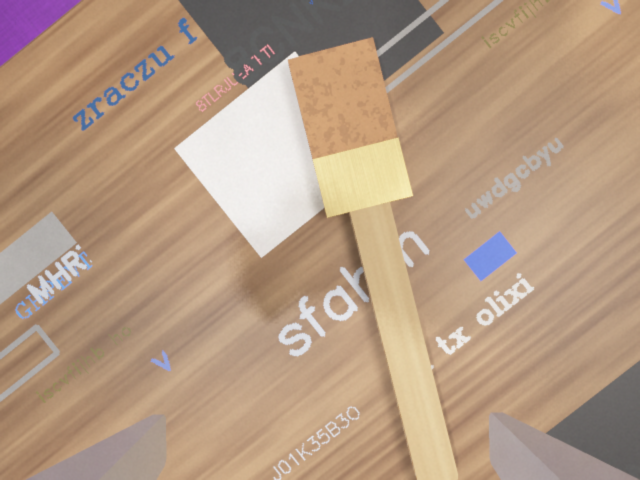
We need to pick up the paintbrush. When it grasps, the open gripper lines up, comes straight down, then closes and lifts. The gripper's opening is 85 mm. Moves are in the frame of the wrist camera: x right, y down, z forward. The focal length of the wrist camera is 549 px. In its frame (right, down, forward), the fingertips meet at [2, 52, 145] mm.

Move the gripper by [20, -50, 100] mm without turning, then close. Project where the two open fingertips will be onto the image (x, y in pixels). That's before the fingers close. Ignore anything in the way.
[274, 244] and [465, 242]

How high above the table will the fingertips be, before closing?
8 mm

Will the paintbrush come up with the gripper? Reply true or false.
true

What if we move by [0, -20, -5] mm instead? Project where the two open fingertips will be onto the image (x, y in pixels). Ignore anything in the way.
[161, 365] and [494, 363]
